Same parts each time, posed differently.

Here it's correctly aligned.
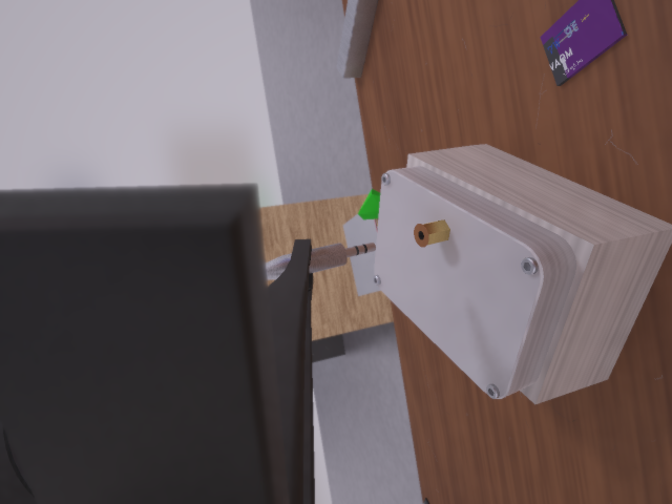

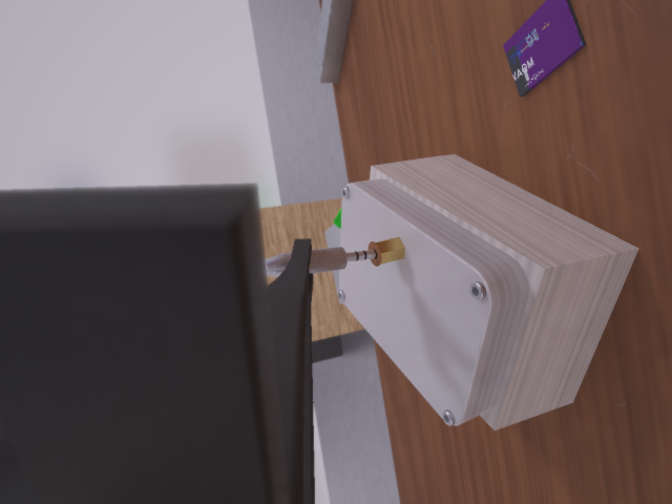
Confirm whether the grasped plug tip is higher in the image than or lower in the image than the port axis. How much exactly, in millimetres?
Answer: 0.1 mm higher
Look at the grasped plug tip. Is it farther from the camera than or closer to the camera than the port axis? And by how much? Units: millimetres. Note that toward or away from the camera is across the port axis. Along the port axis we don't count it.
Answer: 0.1 mm closer
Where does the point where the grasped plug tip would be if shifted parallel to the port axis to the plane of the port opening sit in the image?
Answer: [374, 253]
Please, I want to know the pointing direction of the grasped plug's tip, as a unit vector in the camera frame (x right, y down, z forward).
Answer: [0.88, -0.10, 0.45]

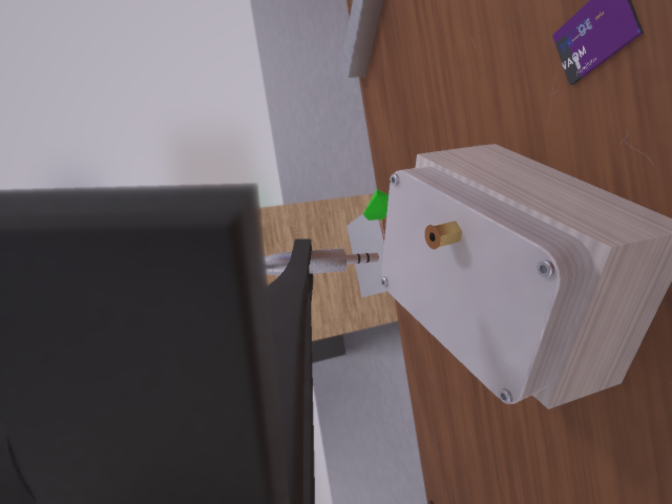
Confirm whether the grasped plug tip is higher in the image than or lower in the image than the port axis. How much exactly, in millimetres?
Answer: 2.5 mm lower
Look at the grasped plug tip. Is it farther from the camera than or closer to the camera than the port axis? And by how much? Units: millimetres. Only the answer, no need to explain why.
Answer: 1.8 mm farther
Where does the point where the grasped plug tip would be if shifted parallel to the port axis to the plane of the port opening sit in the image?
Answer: [431, 243]
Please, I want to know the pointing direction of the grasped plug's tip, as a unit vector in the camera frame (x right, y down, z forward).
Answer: [0.94, -0.06, 0.32]

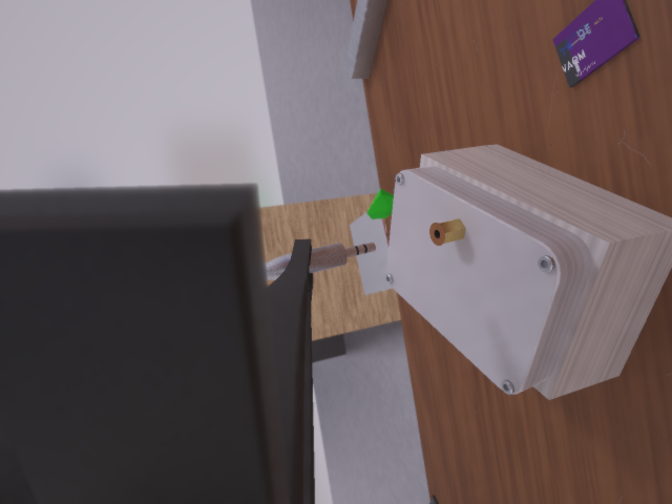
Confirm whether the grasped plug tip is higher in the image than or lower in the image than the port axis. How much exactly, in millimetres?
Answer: 1.0 mm higher
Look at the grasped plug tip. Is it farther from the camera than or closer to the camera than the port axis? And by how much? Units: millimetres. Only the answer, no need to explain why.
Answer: 0.2 mm closer
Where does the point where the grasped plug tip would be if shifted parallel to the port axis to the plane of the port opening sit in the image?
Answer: [436, 231]
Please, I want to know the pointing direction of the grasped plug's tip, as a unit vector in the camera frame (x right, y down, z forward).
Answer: [0.89, -0.20, 0.41]

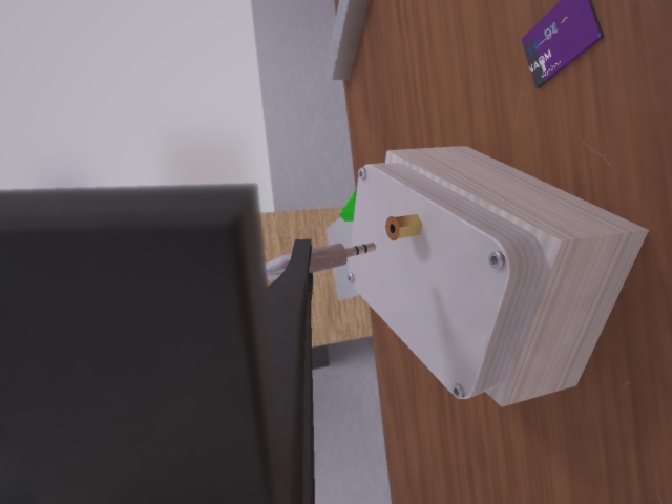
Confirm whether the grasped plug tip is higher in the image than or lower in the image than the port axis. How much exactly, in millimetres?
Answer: 5.7 mm lower
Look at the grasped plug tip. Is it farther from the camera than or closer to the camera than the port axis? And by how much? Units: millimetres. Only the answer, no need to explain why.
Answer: 1.6 mm closer
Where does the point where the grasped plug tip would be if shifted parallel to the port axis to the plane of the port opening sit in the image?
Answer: [397, 242]
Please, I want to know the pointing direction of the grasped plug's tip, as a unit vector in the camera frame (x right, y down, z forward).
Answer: [0.89, -0.20, 0.41]

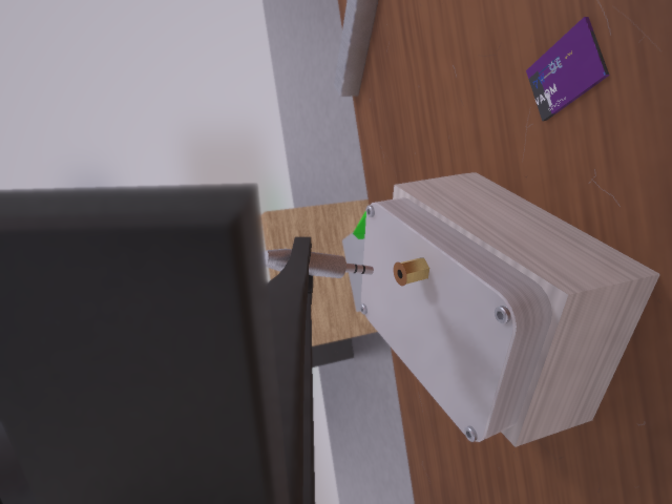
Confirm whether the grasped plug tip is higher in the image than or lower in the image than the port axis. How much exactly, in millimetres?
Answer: 3.9 mm higher
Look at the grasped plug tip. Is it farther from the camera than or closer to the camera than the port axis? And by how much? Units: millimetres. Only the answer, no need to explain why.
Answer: 0.9 mm closer
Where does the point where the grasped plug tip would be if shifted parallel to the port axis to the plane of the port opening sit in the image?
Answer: [398, 264]
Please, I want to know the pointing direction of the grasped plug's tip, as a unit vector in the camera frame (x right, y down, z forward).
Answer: [0.86, 0.12, 0.49]

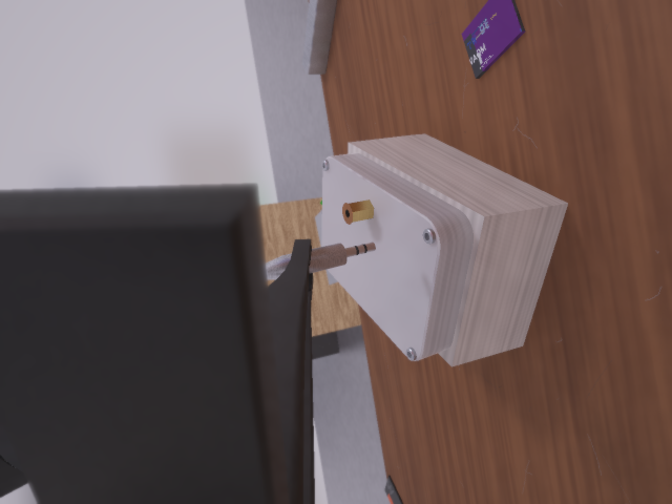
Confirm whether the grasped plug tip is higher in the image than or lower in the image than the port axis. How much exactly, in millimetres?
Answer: 15.2 mm lower
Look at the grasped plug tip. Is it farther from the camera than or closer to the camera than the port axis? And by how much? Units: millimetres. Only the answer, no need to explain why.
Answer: 27.4 mm closer
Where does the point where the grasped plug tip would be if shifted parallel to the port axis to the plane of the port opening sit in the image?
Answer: [386, 243]
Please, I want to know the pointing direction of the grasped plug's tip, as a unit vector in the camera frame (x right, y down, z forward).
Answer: [0.88, -0.21, 0.42]

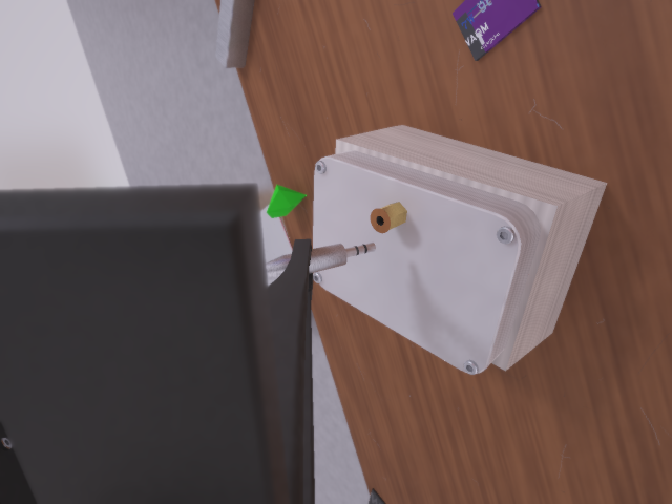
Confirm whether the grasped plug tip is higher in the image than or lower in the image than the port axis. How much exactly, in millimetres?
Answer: 7.8 mm lower
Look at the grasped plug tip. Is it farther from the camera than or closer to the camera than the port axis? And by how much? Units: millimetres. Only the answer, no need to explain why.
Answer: 5.1 mm farther
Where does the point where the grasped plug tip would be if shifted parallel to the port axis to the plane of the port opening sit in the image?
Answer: [380, 243]
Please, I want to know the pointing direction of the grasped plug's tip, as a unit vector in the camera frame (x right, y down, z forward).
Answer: [0.89, -0.20, 0.41]
